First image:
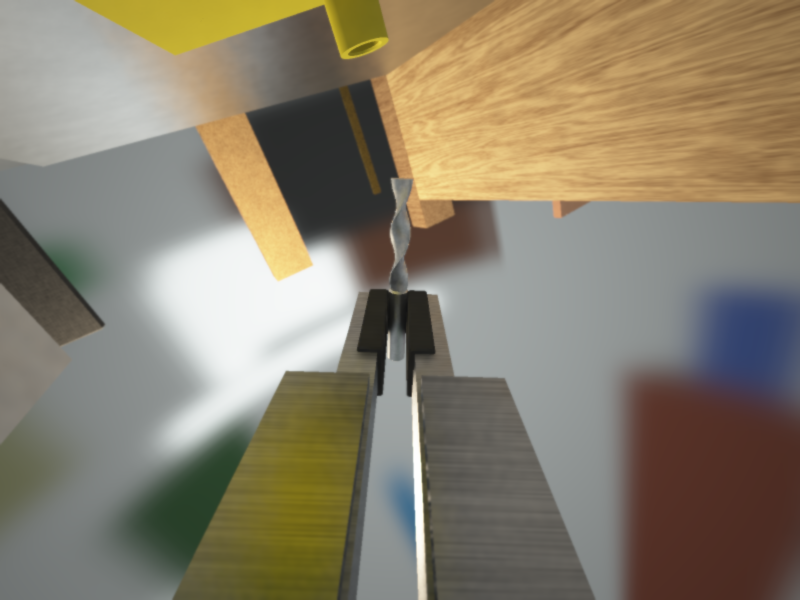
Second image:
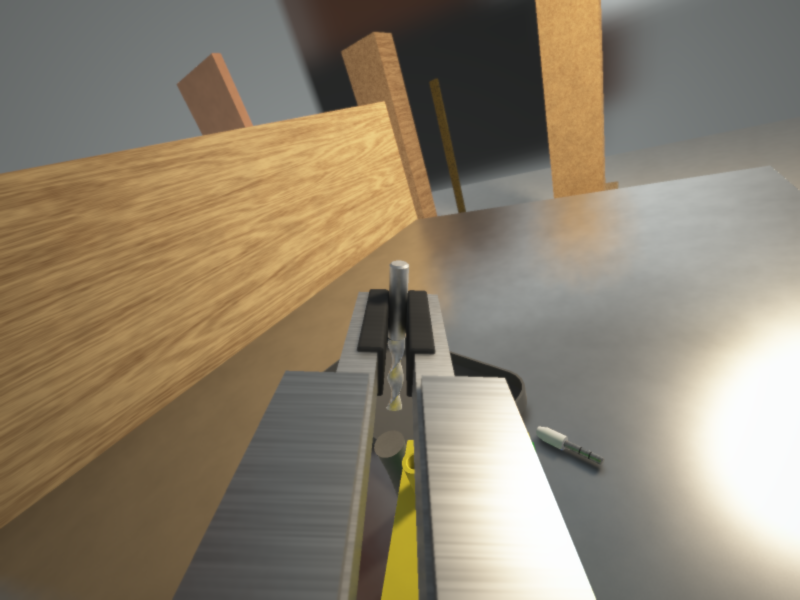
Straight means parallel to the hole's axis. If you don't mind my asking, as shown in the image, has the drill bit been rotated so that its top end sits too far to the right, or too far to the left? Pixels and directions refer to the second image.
Its top end sits 17.9° too far to the right.
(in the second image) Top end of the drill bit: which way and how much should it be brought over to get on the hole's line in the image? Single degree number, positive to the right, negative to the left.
-17.9°
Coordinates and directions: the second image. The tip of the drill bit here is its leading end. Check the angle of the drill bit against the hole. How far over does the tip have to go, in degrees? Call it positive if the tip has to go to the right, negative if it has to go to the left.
+17.9°
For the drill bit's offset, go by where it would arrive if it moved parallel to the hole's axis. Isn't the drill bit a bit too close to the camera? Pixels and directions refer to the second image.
No
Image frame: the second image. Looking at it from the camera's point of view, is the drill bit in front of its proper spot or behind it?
behind
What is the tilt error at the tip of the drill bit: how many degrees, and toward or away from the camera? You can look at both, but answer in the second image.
6.3° away from the camera
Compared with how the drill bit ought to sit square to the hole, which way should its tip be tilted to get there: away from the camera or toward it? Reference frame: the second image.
Toward it
